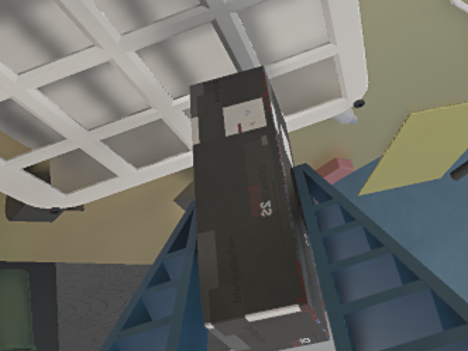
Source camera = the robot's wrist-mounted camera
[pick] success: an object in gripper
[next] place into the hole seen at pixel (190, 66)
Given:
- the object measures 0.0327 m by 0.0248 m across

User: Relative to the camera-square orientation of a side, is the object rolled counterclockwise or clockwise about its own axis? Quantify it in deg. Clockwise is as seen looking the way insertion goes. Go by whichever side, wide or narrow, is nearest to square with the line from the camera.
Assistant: counterclockwise, 11 degrees
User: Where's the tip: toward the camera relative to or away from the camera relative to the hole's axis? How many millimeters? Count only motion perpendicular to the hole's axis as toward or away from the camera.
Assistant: away, 8.1 mm
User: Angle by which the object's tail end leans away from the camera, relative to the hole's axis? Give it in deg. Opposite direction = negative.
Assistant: -8
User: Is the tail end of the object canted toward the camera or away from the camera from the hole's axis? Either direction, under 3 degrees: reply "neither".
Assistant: toward
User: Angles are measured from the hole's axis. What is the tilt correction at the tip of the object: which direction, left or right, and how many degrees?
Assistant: Left, 7°
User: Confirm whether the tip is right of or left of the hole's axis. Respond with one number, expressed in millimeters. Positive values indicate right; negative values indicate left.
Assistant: 13.0
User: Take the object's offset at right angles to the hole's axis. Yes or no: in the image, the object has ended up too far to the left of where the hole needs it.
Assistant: No
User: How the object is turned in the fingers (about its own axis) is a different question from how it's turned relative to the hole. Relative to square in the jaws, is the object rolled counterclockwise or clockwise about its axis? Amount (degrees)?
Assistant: 0 degrees
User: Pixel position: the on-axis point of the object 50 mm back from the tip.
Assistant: (259, 245)
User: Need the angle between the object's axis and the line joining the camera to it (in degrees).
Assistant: 51 degrees
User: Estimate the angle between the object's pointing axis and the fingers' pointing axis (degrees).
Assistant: 34 degrees
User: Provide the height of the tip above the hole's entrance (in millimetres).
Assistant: 14.7 mm
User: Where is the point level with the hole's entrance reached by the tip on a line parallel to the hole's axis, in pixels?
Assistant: (230, 70)
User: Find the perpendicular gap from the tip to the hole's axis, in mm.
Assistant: 15.3 mm
